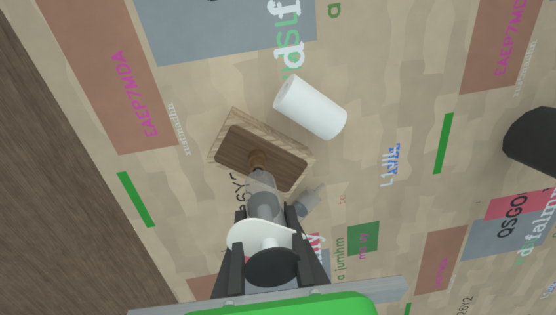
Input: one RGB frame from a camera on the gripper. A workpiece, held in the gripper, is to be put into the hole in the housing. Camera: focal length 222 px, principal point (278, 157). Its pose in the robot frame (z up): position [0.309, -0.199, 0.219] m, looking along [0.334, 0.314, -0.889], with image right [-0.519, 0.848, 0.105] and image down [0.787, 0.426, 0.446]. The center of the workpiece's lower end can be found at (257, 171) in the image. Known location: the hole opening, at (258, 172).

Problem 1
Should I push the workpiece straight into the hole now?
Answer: Not yet. Tilt the workpiece's tail end 3 degrees left and 2 degrees towards the camera, pivoting on its tip. Move the workpiece 2 mm away from the camera. Then guide it straight in.

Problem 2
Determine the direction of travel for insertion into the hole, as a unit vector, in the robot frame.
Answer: [0.00, 0.00, -1.00]

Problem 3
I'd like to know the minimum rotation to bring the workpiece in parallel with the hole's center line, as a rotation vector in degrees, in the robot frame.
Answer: [4, 0, 0]

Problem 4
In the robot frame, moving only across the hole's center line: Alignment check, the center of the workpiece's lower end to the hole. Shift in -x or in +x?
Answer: +x

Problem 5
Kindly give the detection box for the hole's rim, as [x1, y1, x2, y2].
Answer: [252, 167, 263, 176]

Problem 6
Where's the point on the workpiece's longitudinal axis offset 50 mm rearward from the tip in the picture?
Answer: (264, 214)

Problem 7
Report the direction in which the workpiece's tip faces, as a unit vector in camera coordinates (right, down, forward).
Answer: [-0.16, -0.48, 0.86]

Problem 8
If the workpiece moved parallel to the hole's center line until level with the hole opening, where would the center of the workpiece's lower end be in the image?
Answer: (257, 169)

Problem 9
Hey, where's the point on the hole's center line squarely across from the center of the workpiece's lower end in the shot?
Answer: (258, 173)
